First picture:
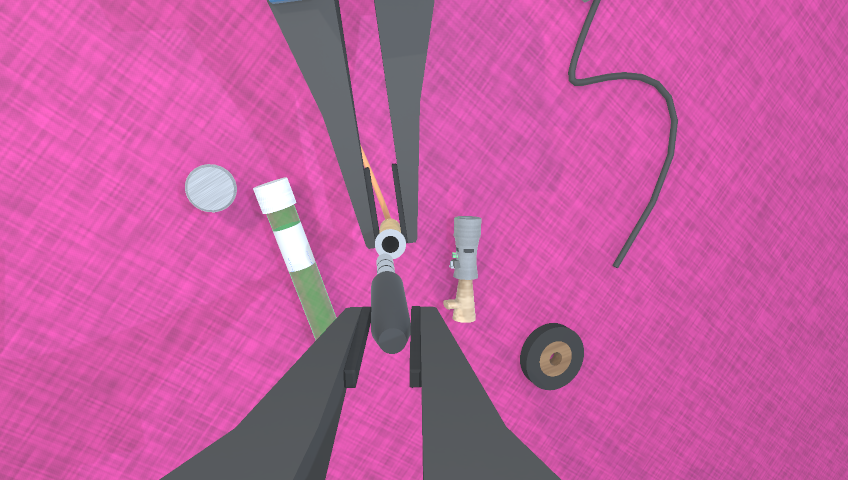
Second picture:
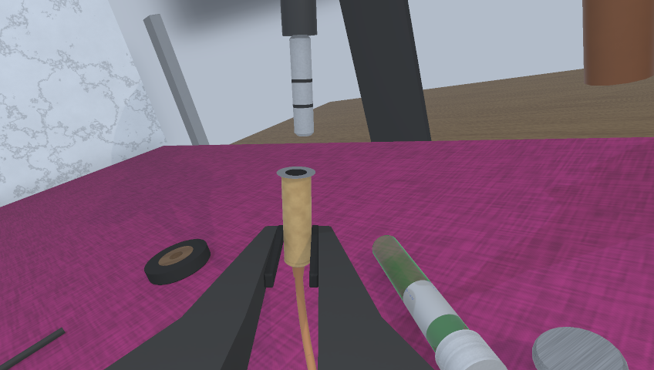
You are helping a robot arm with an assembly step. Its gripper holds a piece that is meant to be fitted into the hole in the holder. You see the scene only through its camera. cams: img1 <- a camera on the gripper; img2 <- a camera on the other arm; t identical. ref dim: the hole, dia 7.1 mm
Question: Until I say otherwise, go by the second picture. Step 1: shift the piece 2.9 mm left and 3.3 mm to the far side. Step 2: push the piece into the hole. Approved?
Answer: Not yet. That move goes the wrong way. Shift the piece 2.9 mm left and 3.3 mm to the near side. Then guide it straight in.

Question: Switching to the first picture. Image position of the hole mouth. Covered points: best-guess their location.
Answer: (390,244)

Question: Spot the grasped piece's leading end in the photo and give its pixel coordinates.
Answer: (384,260)

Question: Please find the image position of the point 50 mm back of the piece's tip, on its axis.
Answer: (389,309)

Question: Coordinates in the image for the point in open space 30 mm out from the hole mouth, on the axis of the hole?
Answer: (390,264)

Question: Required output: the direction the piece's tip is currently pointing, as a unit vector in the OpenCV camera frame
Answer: [-0.09, -0.23, 0.97]

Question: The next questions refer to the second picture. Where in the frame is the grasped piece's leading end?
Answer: (304,135)

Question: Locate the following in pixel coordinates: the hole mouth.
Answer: (296,172)

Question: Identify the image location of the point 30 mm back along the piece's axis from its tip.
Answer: (299,35)

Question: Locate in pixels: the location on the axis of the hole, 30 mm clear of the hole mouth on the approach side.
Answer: (294,76)

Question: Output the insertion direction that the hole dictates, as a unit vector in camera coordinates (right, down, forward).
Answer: [0.00, 0.94, 0.34]

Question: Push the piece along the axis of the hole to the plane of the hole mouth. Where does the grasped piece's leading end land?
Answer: (304,169)

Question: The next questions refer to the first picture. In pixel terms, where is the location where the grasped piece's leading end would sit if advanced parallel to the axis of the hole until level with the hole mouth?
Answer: (385,253)

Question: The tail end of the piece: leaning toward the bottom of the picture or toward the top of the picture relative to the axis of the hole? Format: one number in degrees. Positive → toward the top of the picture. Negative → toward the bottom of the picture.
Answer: -1
